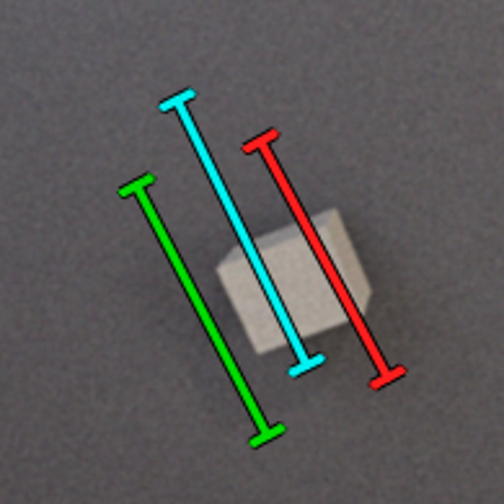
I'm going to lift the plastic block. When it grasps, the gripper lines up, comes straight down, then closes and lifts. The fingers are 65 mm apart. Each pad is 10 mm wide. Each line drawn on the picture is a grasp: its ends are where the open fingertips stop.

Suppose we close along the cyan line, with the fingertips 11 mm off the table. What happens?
It's held firmly, and lifts cleanly.
